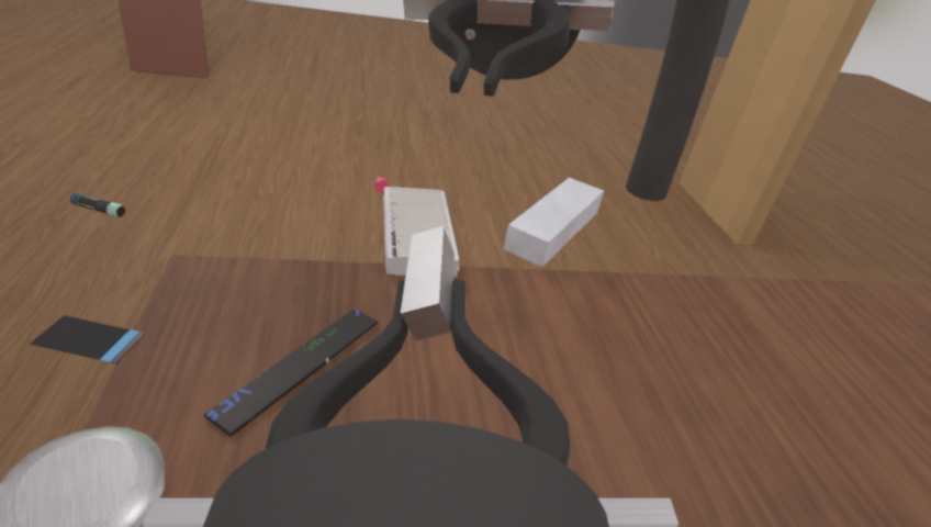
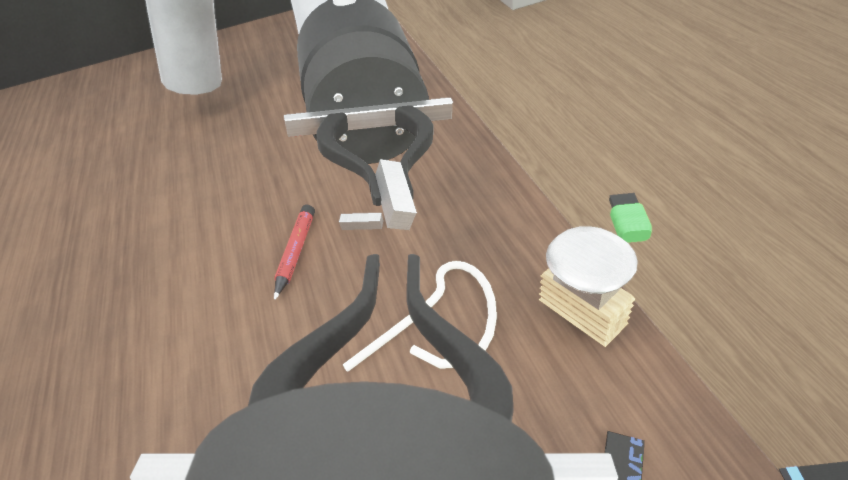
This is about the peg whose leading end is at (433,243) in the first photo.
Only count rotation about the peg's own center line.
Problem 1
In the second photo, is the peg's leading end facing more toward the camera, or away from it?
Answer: toward

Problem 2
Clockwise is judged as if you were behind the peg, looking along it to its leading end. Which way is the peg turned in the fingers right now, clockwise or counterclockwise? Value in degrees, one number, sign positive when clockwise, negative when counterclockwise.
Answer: -19

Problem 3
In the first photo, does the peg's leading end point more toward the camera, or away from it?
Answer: away
